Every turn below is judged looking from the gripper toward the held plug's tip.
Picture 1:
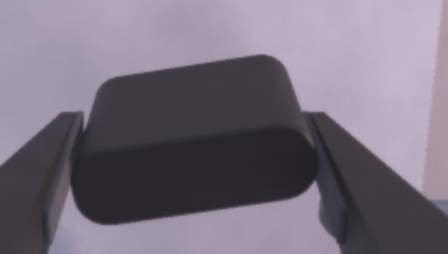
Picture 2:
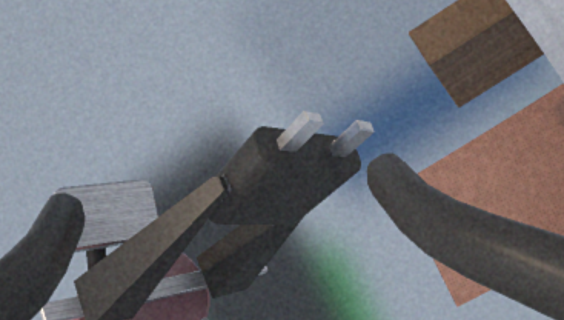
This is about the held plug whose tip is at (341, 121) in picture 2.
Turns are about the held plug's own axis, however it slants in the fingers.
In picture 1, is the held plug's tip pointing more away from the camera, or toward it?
Away
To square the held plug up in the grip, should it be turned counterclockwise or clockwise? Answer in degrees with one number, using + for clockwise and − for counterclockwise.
+9
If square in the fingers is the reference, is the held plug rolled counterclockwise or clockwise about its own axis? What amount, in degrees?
Counterclockwise, 9 degrees
